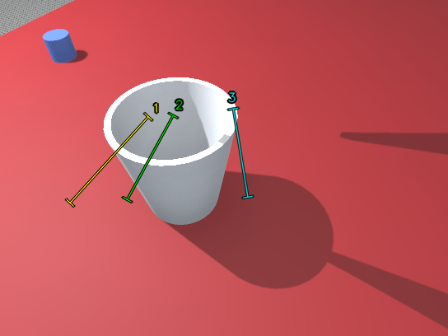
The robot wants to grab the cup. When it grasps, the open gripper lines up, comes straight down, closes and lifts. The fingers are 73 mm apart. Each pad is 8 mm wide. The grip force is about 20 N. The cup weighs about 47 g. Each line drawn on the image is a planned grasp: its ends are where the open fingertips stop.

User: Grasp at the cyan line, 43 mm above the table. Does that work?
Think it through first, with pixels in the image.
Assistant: Open fingertips: (233, 108) and (247, 197)
Way in: clear.
The fingers overlap it by 29 mm from their tips.
They meet a corner or a slope.
That's too steep for friction to hold.
Answer: No.
